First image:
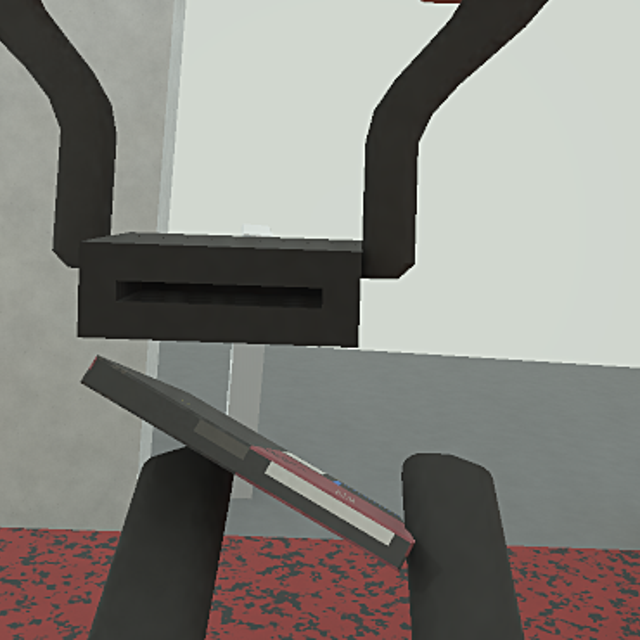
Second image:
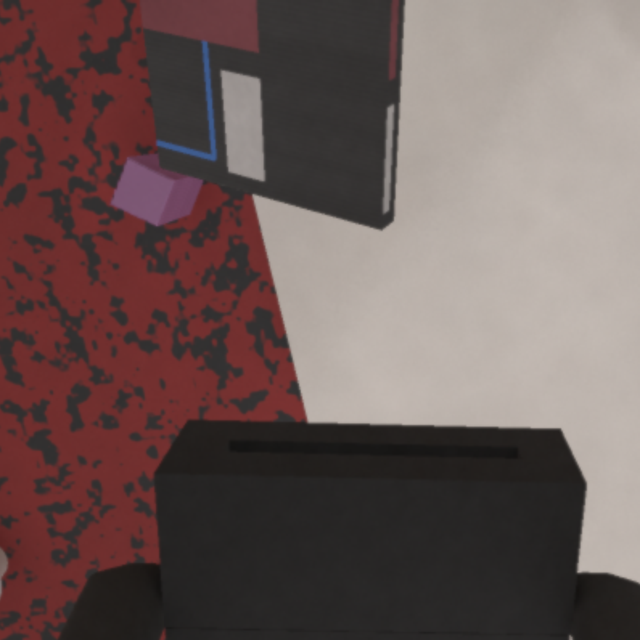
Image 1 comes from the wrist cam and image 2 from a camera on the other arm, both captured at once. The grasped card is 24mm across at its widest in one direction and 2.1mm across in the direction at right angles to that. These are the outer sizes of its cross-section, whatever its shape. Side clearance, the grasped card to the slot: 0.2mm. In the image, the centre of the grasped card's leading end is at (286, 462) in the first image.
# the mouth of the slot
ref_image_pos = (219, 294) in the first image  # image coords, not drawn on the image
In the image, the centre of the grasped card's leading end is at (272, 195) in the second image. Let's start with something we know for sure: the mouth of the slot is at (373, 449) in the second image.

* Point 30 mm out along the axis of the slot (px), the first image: (165, 335)
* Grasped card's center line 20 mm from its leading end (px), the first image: (263, 461)
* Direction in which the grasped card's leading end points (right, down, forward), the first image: [0.02, 0.25, 0.97]
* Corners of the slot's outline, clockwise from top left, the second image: (229, 439), (517, 446), (521, 458), (223, 451)
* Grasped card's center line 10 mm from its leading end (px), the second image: (267, 83)
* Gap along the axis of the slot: 19 mm
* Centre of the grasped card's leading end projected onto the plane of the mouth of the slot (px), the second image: (276, 390)
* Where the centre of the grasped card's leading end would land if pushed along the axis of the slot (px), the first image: (299, 415)
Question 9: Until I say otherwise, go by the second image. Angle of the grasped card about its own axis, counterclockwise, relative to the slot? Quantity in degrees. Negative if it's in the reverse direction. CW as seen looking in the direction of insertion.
-27
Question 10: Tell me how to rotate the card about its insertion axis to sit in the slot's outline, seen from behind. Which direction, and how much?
Counterclockwise, 27 degrees
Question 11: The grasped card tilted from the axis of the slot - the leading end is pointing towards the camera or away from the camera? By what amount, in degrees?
Away, 17°
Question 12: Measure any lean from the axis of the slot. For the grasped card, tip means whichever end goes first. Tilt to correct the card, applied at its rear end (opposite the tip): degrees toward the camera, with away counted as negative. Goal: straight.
-17°
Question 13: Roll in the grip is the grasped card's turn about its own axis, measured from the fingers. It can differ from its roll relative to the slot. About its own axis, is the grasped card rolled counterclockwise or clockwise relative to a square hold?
Clockwise
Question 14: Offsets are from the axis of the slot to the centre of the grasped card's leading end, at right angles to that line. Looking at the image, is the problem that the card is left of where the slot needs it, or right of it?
It's left of it.
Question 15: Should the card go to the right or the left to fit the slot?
It should go to the right.
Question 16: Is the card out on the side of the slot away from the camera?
Yes
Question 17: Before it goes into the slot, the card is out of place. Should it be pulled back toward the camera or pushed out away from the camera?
Pulled back
